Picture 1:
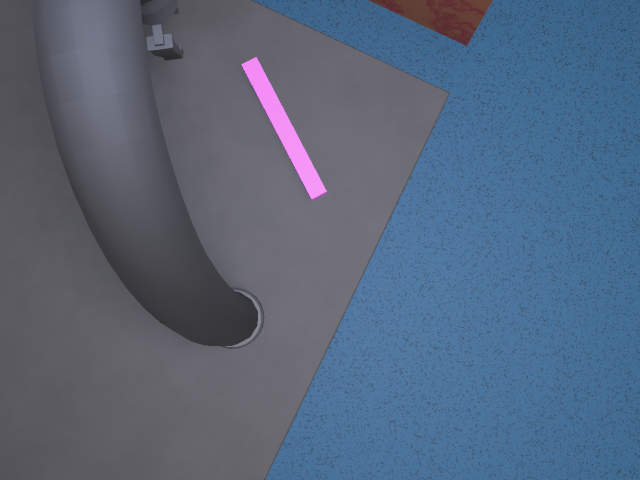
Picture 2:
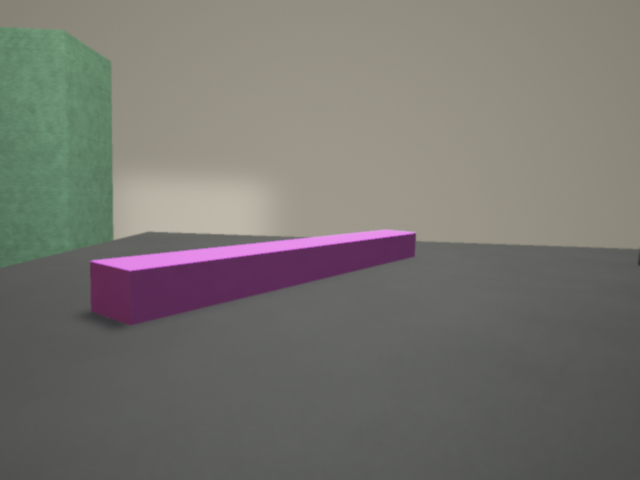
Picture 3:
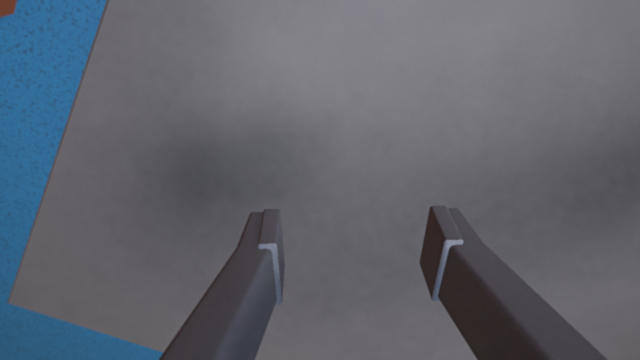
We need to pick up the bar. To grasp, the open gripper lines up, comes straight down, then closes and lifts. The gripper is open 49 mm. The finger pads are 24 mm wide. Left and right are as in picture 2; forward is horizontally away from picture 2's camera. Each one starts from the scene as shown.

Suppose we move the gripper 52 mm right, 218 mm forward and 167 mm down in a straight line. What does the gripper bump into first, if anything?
The bar

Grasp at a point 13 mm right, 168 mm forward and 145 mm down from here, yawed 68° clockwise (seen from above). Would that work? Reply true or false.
false

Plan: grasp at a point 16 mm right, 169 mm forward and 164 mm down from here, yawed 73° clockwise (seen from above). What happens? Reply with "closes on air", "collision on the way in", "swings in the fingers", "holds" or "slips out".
holds

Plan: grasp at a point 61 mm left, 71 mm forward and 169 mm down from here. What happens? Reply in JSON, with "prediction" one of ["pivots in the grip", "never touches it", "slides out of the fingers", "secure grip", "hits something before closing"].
{"prediction": "hits something before closing"}

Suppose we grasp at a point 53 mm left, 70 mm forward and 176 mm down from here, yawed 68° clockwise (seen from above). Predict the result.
A finger hits the table on the way in.
